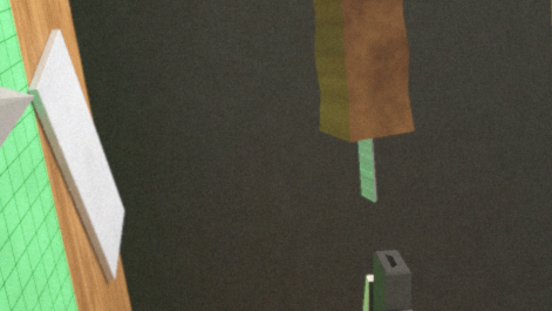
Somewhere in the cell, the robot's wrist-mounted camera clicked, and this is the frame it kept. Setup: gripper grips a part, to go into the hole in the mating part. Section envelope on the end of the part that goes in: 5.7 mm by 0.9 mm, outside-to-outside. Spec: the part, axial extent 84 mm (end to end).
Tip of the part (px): [370, 198]
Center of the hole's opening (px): [391, 260]
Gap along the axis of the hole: 10.9 mm
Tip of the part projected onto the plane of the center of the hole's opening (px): [370, 253]
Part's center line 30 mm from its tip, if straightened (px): [369, 48]
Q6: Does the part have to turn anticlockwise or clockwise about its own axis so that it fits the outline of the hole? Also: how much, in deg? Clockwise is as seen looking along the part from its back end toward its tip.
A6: Clockwise, 17°
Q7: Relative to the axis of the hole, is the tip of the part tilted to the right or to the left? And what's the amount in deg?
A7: Right, 4°
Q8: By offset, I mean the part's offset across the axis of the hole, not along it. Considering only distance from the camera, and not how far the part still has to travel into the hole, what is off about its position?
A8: It is too far from the camera
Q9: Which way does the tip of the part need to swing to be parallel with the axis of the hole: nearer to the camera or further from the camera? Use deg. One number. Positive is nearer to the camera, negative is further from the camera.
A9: 1
